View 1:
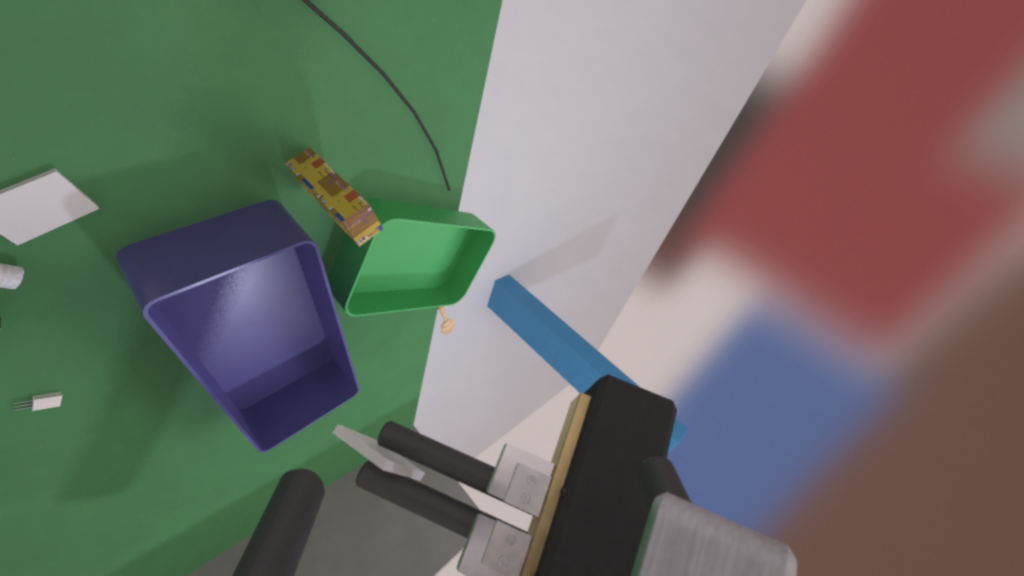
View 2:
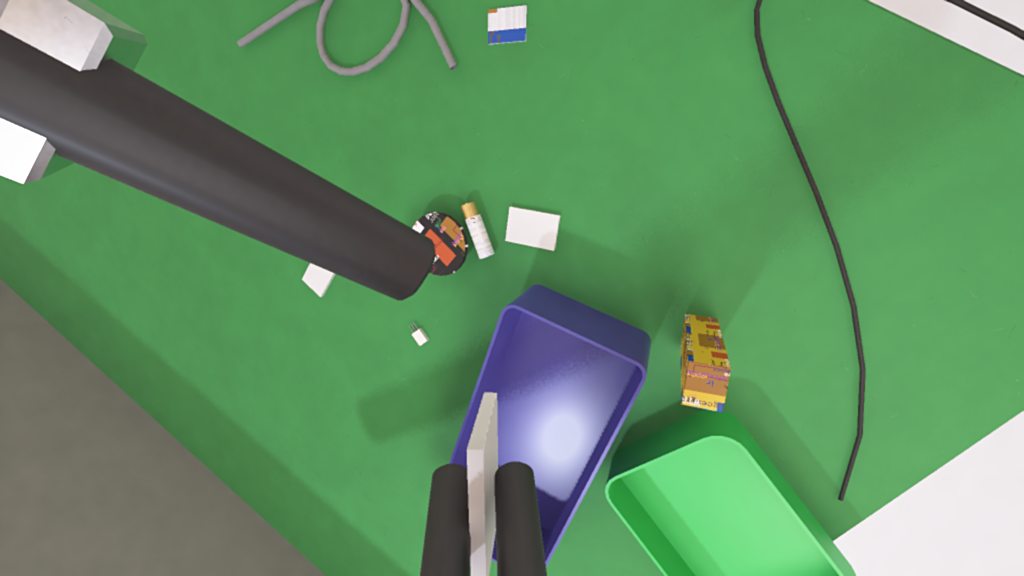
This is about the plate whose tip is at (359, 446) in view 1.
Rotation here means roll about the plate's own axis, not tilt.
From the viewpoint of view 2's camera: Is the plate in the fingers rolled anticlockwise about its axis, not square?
No
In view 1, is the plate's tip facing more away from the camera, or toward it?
Toward
